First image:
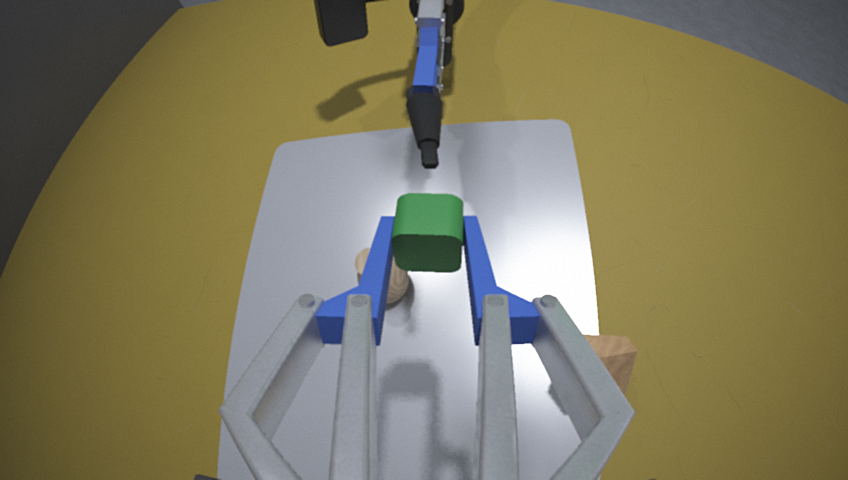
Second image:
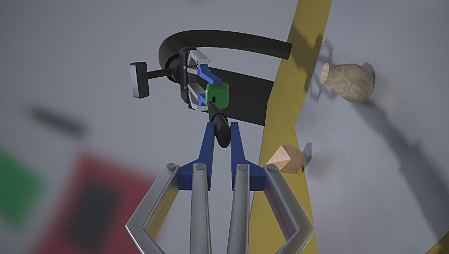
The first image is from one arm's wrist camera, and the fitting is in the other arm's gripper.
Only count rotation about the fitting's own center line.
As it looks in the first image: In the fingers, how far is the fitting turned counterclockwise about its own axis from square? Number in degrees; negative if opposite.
-1
